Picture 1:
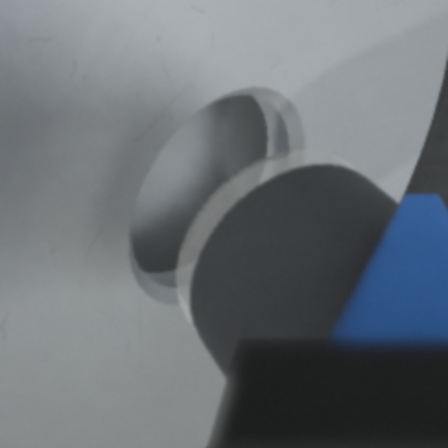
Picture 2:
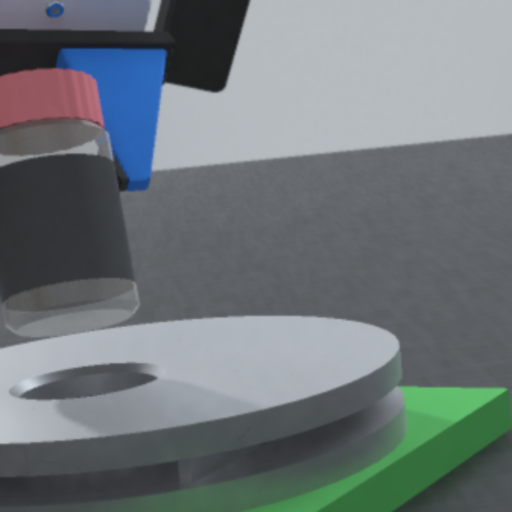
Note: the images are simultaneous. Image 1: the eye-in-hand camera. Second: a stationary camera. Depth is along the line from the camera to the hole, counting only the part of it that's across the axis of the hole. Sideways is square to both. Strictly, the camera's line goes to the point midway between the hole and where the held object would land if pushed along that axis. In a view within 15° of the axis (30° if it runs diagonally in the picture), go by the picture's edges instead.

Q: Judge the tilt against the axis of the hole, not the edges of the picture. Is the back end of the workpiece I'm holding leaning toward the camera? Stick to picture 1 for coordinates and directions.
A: Yes.

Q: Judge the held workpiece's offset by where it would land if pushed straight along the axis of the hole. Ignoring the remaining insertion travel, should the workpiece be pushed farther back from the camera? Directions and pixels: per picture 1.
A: Yes.

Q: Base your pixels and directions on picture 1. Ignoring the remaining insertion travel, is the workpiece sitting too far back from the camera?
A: No.

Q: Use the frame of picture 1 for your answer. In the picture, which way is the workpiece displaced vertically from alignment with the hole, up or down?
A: Down

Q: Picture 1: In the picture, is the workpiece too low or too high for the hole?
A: It's too low in the picture.

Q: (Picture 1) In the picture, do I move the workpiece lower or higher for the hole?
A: Move it higher in the picture.

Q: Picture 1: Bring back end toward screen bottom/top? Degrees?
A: Toward screen top, 11°

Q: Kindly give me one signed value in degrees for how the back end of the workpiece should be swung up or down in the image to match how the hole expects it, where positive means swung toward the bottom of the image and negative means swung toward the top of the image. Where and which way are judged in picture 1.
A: -11°

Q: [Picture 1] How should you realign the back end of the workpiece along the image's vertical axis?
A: Tilt it up
